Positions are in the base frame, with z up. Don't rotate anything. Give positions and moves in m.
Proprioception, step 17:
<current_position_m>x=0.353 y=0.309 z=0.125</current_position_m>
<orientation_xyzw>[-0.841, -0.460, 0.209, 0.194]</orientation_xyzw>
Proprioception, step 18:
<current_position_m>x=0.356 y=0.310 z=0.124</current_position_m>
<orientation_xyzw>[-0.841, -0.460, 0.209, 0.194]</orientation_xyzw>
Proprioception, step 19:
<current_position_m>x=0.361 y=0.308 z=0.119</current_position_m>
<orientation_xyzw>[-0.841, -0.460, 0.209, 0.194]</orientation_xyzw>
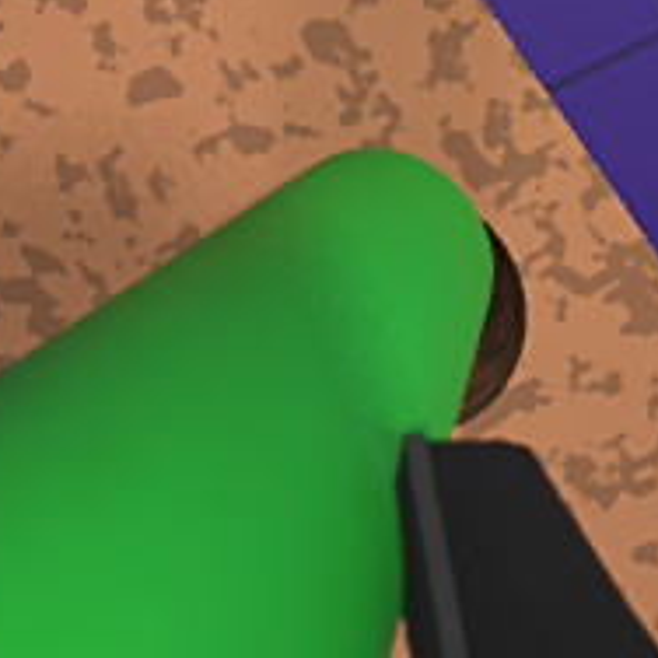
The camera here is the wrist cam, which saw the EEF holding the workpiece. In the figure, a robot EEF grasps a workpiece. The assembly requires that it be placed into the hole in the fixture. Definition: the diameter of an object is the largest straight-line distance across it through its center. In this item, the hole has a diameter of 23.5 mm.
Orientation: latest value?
[-0.841, -0.460, 0.209, 0.194]
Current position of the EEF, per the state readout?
x=0.361 y=0.308 z=0.119
